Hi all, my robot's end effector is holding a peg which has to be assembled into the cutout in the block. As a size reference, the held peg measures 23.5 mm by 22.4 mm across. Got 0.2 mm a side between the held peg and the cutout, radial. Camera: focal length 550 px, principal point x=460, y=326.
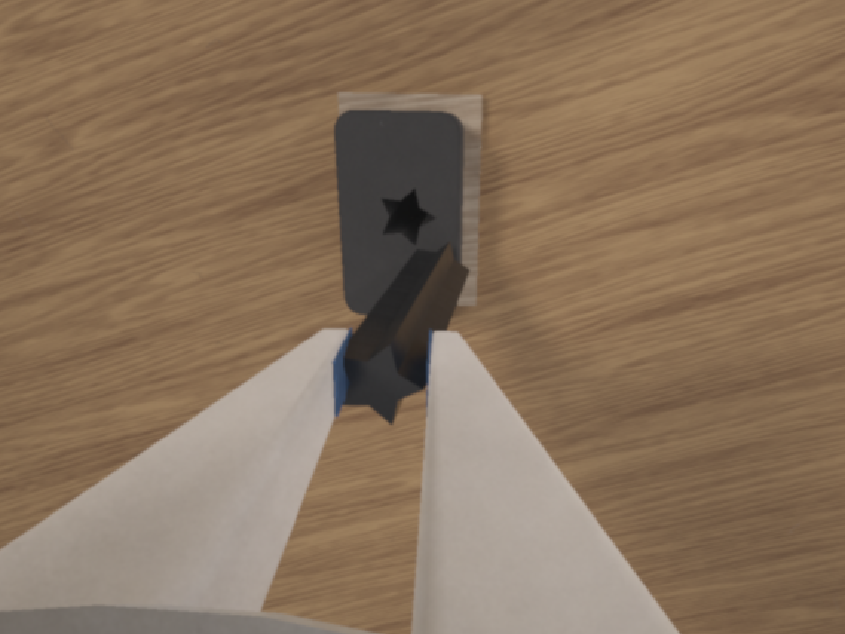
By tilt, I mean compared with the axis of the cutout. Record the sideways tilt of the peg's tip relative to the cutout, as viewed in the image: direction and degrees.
Right, 5°

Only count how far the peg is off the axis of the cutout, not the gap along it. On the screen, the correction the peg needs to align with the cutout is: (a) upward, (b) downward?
(a) upward

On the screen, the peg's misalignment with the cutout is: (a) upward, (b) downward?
(b) downward

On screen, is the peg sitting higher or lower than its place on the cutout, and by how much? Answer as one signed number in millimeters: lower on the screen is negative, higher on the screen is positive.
-19.5 mm

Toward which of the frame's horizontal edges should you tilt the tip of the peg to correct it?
Toward the bottom edge

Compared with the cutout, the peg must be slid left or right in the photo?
Left

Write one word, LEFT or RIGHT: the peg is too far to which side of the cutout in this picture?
RIGHT
